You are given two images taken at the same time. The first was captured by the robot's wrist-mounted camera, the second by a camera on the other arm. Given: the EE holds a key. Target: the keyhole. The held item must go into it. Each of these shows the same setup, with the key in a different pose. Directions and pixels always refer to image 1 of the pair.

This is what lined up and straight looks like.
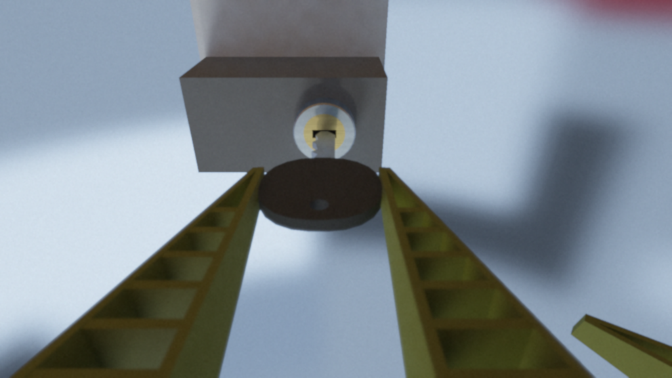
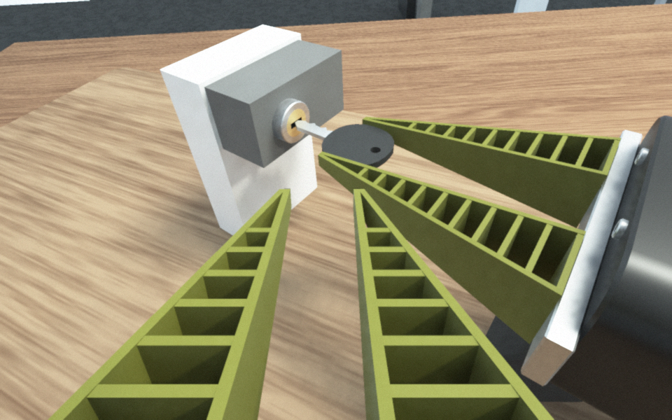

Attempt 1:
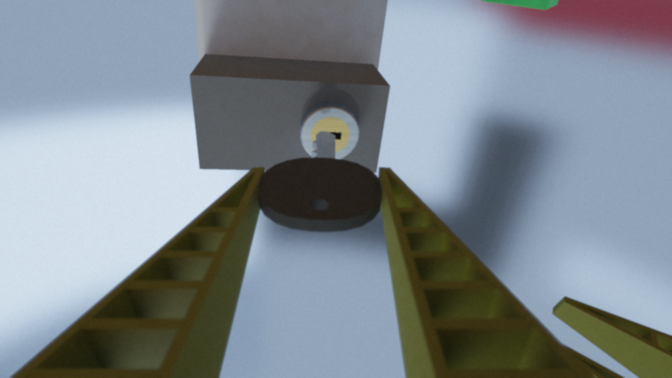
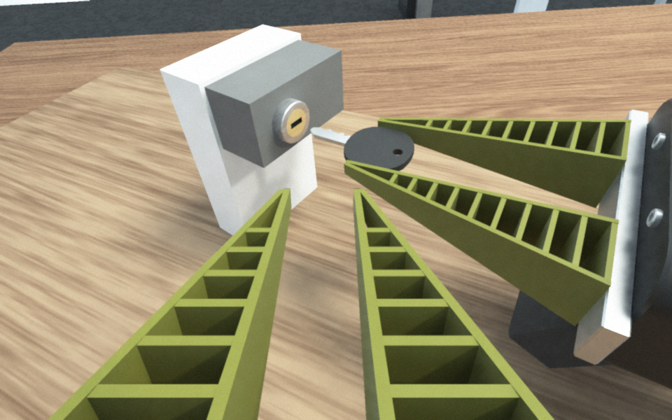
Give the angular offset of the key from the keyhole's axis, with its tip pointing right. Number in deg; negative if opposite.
6
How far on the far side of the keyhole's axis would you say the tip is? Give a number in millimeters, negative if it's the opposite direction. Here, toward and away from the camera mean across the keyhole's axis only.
-4
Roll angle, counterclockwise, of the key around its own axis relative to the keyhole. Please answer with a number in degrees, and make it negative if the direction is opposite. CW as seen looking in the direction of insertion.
2
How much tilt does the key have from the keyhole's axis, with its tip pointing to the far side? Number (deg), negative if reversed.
2
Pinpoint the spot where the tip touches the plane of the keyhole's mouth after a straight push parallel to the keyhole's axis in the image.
(322, 126)
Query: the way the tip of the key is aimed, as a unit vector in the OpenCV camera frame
[0.00, -0.51, 0.86]

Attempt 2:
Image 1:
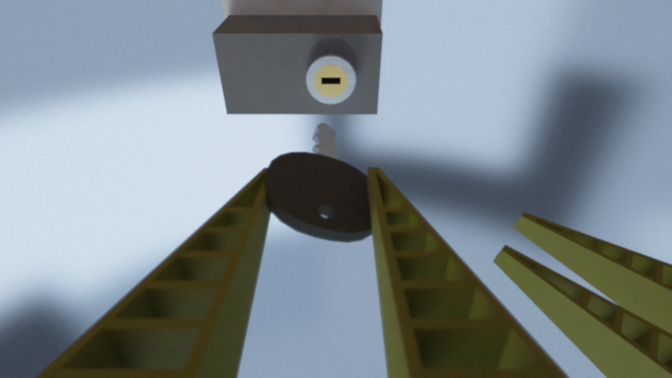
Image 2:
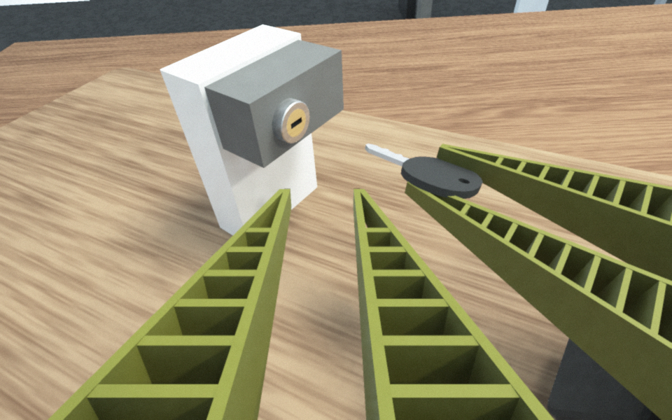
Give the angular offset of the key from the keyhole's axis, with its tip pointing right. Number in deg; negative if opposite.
-2
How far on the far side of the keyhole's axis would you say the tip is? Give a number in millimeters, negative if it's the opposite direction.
0
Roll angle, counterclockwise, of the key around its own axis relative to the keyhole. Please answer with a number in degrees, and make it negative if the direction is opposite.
-18
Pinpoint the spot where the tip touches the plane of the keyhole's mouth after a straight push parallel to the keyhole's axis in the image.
(326, 80)
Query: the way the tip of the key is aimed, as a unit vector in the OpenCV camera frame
[-0.03, -0.60, 0.80]

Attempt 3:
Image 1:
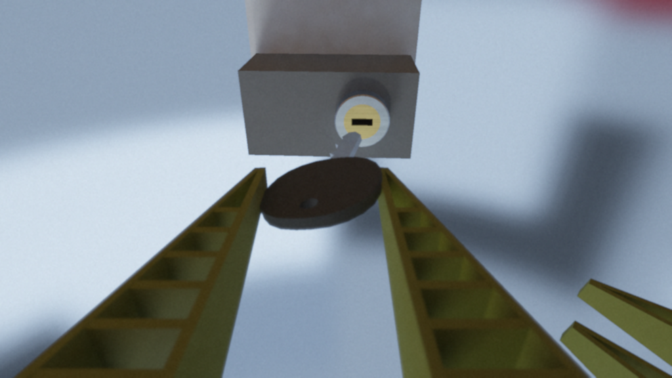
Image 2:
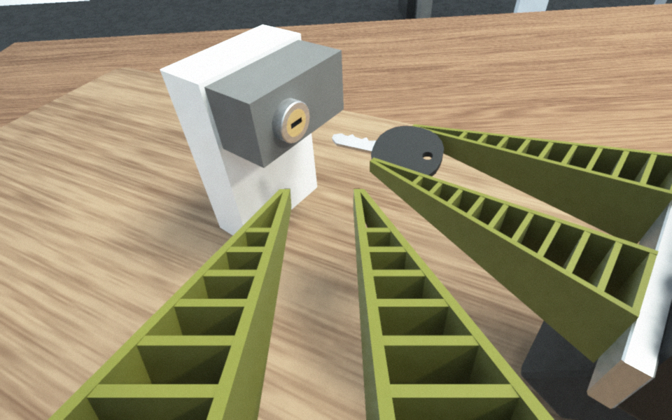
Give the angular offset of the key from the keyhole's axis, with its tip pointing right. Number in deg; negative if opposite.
12
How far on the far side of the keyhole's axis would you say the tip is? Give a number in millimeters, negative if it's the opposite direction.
-3
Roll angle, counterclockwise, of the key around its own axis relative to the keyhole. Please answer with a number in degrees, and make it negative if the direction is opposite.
14
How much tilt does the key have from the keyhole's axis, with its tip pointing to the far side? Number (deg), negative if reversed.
0
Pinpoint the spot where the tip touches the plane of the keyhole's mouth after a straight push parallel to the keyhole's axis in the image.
(353, 113)
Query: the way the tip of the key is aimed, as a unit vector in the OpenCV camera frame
[0.26, -0.50, 0.83]

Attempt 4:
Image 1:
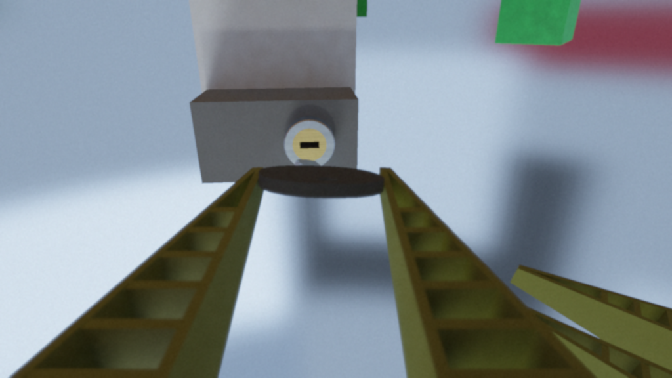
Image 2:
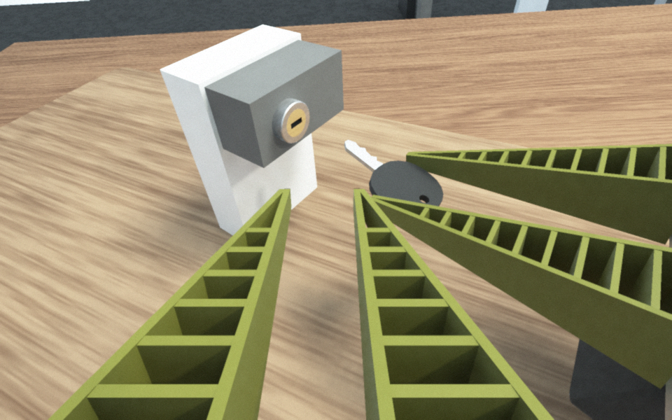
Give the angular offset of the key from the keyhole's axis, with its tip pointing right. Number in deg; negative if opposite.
-8
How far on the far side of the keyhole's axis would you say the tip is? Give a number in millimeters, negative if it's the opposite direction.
-2
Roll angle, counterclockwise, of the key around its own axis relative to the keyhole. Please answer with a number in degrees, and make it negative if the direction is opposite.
-5
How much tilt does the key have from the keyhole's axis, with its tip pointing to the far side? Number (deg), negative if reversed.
13
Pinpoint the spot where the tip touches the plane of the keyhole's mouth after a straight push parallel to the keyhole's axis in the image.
(302, 138)
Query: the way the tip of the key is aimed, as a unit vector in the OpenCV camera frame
[-0.21, -0.19, 0.96]

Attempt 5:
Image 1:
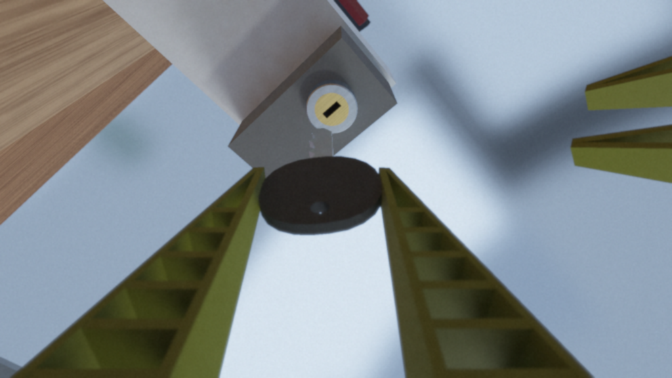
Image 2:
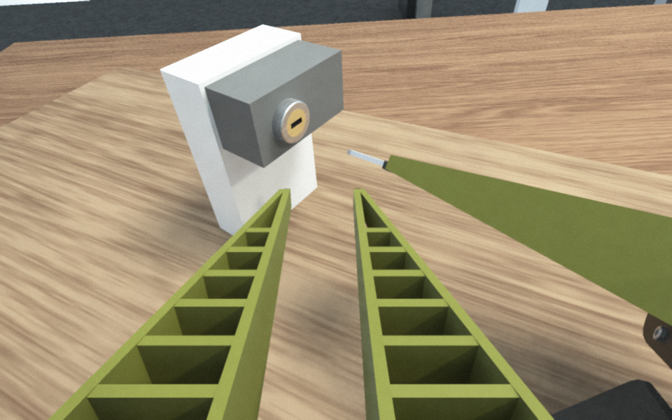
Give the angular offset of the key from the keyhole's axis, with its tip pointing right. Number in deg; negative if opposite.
-2
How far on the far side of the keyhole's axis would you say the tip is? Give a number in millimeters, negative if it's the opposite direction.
-3
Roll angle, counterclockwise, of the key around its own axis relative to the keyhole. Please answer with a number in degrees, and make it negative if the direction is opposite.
-37
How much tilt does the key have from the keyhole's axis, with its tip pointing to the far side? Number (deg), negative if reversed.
-2
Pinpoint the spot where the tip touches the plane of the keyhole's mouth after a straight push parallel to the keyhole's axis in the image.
(323, 101)
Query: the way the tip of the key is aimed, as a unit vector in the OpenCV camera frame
[-0.03, -0.55, 0.84]
